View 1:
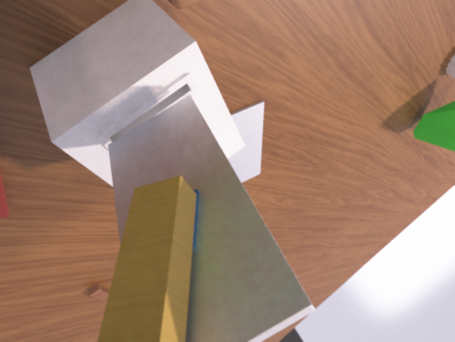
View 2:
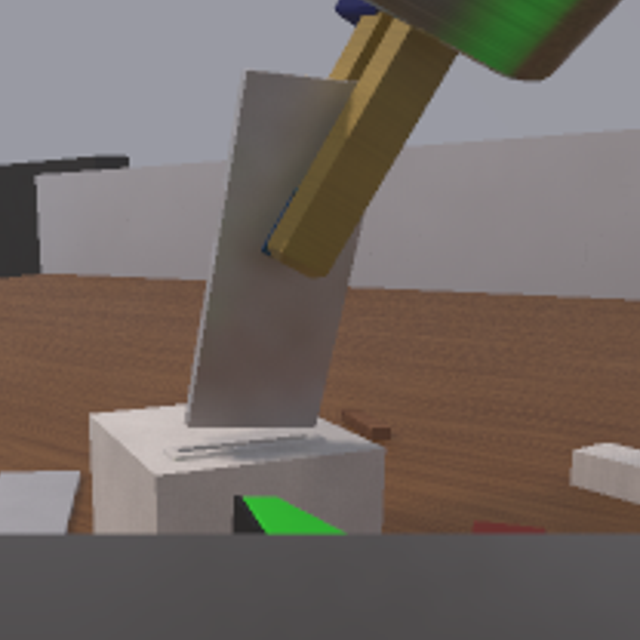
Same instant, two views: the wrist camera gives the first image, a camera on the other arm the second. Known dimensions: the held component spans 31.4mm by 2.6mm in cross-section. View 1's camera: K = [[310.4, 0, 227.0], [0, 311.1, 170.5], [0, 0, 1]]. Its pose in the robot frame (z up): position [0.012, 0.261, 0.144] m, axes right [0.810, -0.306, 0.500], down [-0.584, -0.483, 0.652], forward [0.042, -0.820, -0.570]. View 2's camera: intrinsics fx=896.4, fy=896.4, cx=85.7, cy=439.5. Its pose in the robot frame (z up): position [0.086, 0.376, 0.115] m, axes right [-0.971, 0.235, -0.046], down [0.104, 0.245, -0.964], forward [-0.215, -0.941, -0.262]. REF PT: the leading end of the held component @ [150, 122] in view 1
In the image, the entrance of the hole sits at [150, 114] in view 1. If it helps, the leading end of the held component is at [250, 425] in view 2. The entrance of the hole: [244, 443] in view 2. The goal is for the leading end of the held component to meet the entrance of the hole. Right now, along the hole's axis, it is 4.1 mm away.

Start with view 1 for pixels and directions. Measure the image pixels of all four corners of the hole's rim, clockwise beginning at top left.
[107, 138], [187, 82], [191, 90], [113, 144]
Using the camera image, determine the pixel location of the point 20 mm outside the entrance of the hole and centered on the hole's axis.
[174, 150]
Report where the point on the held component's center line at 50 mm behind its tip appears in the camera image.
[190, 241]
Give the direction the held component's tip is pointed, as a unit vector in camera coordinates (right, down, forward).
[-0.34, -0.62, 0.71]
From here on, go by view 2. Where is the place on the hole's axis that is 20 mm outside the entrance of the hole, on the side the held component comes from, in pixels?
[244, 356]
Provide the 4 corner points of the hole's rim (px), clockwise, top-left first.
[175, 449], [305, 434], [312, 437], [180, 452]
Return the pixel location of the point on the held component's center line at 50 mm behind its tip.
[294, 201]
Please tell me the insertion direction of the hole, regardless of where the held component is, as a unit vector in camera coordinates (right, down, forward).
[0.05, 0.96, 0.26]
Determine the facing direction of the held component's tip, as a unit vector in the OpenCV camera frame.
[-0.11, 0.91, 0.40]
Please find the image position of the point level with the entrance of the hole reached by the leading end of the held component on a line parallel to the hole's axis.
[250, 443]
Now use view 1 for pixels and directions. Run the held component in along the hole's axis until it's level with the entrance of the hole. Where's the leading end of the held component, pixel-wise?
[146, 115]
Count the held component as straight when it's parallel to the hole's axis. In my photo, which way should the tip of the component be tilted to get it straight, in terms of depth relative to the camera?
Toward the camera
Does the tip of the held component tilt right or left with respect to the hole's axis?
Right
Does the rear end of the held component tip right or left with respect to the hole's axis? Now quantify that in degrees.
Left, 7°
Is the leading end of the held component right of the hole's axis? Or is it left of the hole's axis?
Left
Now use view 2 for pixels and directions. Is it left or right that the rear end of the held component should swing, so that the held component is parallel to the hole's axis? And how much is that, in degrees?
Left, 10°
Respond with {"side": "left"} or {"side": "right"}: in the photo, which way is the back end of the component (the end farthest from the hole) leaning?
{"side": "right"}
